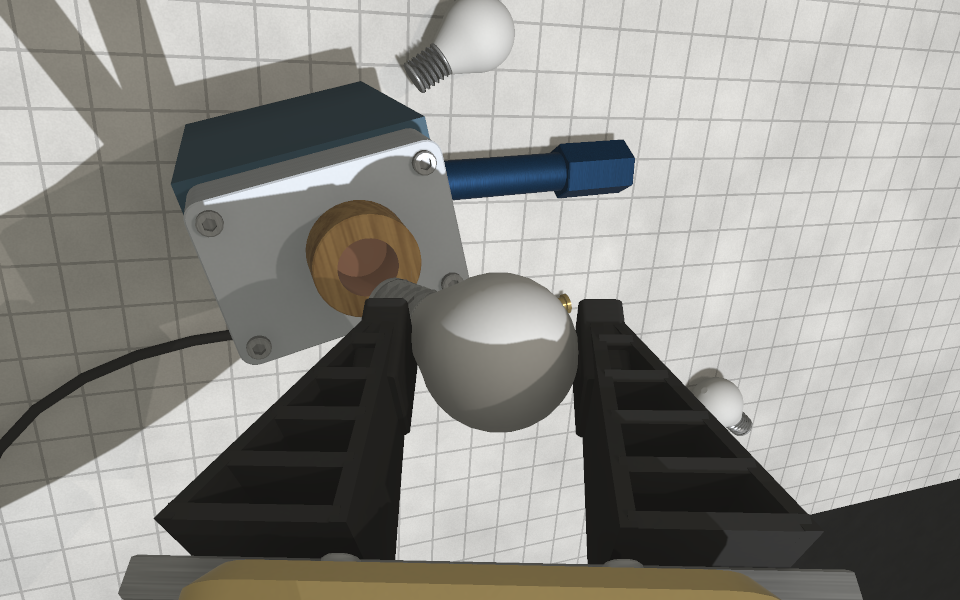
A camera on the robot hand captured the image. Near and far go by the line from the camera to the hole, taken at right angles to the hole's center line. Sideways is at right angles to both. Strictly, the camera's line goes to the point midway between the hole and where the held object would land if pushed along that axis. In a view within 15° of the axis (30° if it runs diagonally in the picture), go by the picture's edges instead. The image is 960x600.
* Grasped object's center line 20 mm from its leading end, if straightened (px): (412, 348)
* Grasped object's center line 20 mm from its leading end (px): (454, 334)
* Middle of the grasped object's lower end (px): (388, 307)
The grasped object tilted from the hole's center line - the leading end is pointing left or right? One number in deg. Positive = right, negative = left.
-26
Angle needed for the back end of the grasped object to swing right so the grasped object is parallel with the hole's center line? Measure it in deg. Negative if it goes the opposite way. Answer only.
-26
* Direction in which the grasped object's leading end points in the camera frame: [-0.74, -0.25, 0.63]
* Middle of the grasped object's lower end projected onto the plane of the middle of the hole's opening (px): (366, 268)
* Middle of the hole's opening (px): (368, 267)
